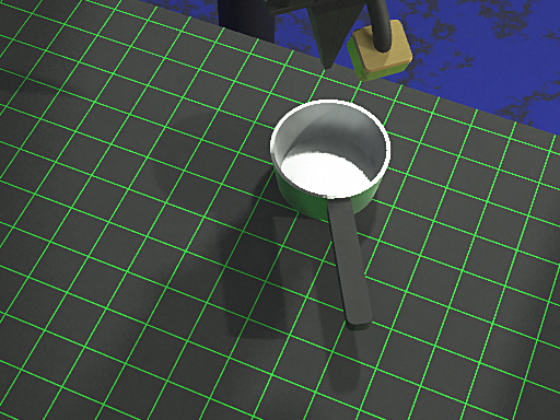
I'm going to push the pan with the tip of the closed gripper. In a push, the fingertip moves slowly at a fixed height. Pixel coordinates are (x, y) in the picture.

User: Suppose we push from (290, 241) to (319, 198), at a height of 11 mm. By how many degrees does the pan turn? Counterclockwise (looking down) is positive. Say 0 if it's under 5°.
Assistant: 0
